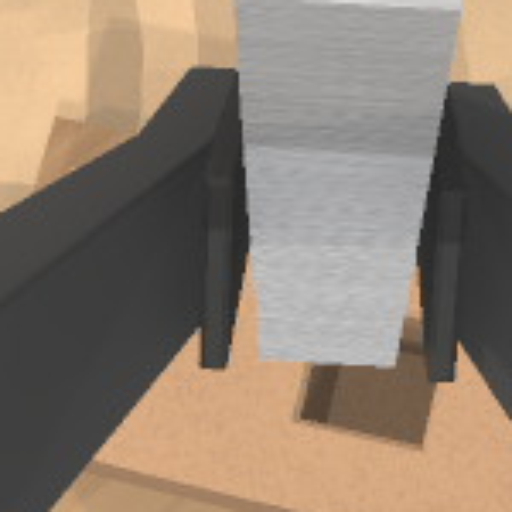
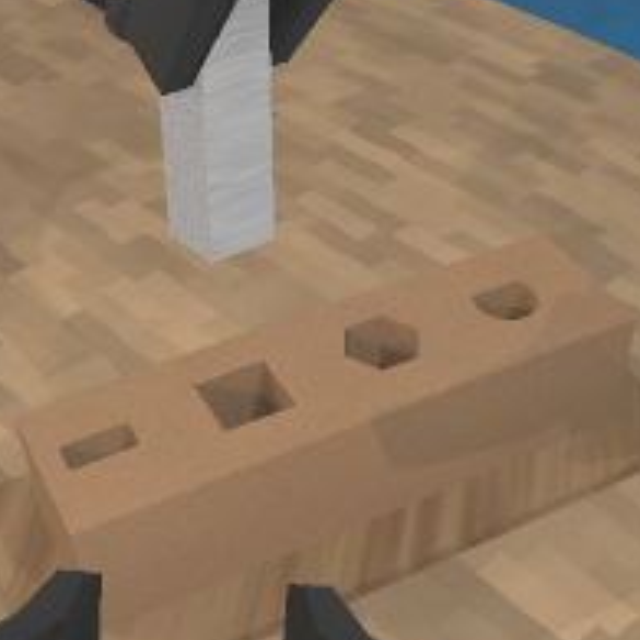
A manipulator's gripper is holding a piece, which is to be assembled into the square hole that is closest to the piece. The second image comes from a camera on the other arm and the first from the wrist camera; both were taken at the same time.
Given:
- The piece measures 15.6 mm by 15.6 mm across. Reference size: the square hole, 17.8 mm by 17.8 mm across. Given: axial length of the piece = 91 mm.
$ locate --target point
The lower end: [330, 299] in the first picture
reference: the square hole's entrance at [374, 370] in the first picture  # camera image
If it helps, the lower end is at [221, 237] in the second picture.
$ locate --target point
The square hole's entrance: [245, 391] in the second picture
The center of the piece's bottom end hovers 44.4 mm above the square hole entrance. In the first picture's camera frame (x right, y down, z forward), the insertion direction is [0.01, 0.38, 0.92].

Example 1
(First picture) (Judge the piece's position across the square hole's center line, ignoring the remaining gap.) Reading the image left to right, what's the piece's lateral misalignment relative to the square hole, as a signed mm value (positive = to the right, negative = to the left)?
-2.1 mm

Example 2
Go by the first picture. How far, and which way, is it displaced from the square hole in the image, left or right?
2.1 mm left

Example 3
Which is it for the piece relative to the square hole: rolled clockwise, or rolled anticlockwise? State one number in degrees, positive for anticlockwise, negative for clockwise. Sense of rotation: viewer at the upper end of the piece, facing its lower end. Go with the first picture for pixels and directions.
11

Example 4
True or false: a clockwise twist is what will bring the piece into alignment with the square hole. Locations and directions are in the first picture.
True

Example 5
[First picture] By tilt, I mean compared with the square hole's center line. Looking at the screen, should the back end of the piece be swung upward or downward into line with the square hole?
downward

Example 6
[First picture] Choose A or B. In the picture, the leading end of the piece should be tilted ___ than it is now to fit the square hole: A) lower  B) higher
B

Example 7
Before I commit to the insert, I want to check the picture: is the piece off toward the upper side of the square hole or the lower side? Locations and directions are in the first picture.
It's off toward the upper side in the picture.

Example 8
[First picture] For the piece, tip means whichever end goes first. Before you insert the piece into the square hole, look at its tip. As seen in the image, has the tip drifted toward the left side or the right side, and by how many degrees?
The left side, 6 degrees

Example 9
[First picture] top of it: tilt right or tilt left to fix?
left

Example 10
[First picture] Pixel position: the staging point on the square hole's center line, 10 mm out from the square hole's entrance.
[369, 358]

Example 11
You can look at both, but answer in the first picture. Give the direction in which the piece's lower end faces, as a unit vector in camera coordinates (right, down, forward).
[-0.10, 0.47, 0.88]

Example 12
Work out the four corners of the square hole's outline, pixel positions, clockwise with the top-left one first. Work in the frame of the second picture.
[195, 381], [263, 357], [296, 401], [226, 428]

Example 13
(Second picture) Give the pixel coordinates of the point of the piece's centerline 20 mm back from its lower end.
[217, 148]

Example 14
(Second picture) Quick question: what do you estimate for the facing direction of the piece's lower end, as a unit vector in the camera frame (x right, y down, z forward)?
[0.02, 0.76, 0.65]

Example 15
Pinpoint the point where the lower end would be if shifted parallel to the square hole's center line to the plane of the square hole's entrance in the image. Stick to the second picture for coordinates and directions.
[236, 394]

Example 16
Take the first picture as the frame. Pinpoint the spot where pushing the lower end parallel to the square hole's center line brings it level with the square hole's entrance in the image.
[359, 365]

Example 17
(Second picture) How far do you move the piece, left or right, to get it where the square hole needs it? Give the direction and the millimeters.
2.2 mm right

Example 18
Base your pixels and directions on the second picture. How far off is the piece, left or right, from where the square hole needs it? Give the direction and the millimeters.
2.2 mm left
